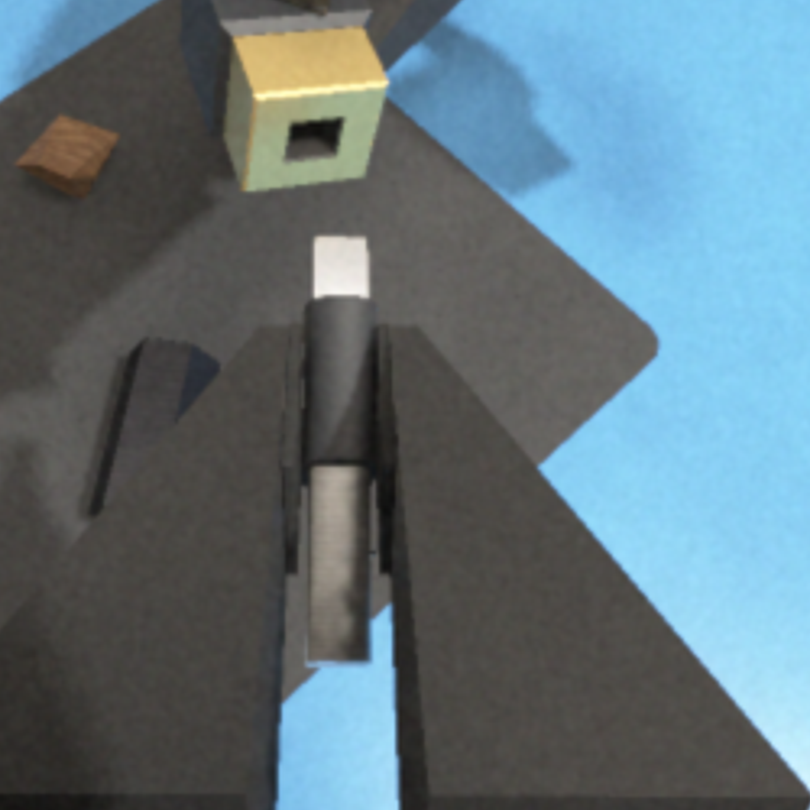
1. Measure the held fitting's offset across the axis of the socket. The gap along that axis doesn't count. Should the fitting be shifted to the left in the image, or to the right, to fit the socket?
It should be shifted to the right.
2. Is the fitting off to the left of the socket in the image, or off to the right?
It's off to the left.
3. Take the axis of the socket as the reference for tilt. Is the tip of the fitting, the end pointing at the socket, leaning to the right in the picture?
Yes
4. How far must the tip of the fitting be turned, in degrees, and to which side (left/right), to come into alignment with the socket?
19 degrees, left
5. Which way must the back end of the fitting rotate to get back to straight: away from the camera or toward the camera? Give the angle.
Toward the camera, 7°
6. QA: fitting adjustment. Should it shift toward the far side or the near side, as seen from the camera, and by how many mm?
Near side, 5 mm
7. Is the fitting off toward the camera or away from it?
away
